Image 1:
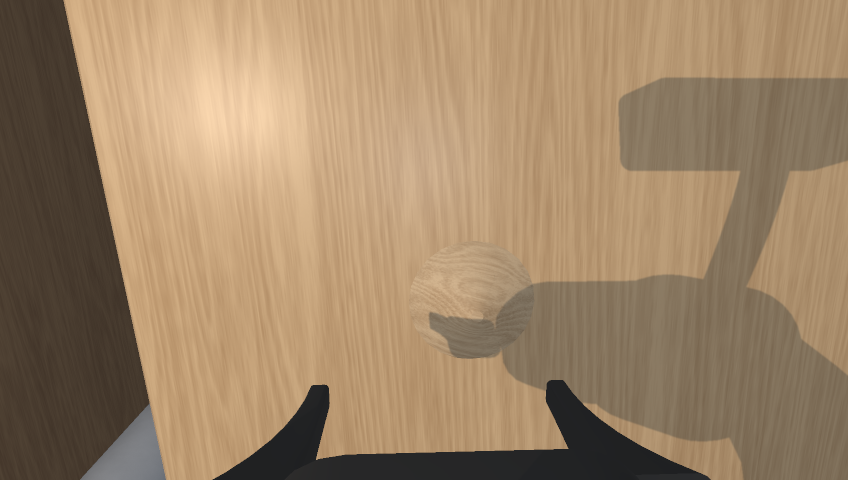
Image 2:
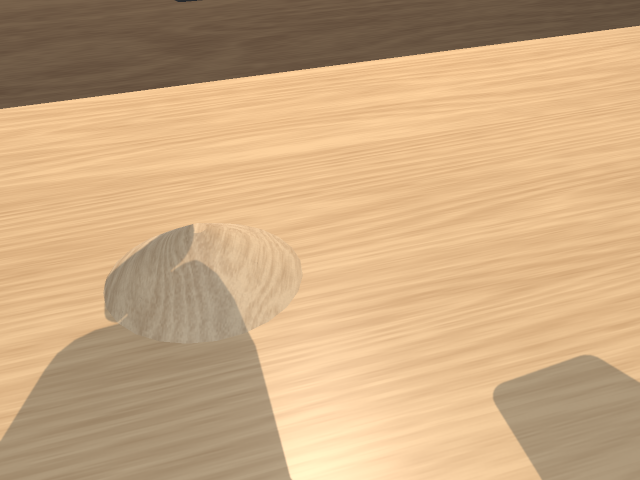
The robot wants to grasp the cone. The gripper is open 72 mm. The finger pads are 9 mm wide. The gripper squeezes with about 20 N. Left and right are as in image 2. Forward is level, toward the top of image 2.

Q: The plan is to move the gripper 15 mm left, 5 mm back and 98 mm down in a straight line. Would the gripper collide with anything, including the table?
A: Yes
